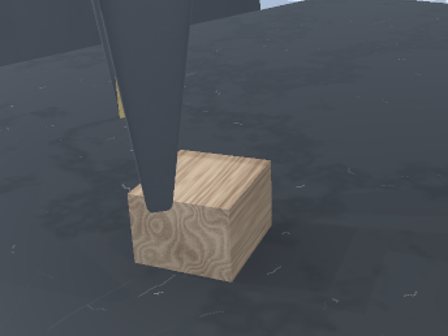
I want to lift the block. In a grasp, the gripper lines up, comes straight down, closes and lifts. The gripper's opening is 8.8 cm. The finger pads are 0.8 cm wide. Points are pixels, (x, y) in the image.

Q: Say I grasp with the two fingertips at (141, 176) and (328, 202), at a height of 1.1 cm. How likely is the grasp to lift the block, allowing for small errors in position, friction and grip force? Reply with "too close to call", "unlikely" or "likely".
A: unlikely
